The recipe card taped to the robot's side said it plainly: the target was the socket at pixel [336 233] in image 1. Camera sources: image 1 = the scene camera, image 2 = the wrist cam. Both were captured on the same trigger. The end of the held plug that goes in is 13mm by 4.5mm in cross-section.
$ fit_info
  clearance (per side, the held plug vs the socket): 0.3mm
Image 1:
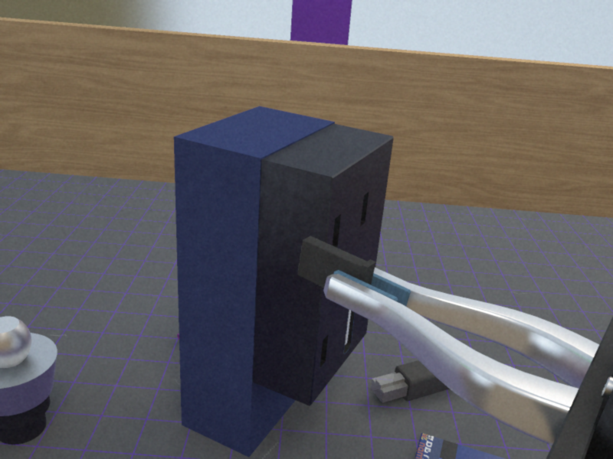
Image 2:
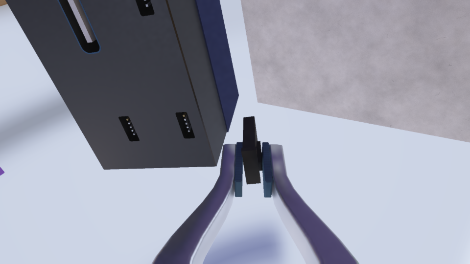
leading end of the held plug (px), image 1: (303, 255)
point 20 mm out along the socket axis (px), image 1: (388, 248)
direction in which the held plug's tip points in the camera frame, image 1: [-0.81, -0.36, 0.47]
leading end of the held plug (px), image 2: (250, 130)
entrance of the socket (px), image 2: (185, 125)
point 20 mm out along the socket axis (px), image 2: (170, 157)
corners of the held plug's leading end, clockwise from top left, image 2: (243, 116), (254, 115), (258, 142), (247, 143)
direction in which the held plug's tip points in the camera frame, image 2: [0.03, -0.54, 0.84]
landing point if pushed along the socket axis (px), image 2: (251, 128)
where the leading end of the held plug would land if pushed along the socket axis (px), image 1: (300, 254)
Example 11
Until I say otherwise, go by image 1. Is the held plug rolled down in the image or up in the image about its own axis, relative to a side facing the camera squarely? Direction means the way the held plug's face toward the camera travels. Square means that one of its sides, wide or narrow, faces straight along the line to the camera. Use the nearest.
down
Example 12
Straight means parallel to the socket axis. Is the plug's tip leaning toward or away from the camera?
It's leaning away from the camera.
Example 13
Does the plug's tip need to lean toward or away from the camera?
It needs to lean toward the camera.
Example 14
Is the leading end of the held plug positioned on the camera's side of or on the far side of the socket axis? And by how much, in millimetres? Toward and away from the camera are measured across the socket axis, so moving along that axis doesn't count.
camera's side, 25.7 mm
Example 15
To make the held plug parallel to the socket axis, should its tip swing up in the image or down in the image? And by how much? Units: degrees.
down, 7 deg
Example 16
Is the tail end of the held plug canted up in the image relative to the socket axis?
no
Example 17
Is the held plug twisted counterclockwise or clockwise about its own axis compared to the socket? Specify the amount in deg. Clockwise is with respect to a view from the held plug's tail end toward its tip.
clockwise, 2 deg
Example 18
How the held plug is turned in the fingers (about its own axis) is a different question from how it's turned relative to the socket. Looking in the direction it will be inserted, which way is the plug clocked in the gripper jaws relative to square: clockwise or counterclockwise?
Counterclockwise
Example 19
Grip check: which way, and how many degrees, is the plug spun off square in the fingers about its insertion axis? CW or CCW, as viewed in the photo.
CCW 8°
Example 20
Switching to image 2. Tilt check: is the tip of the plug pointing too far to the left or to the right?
left
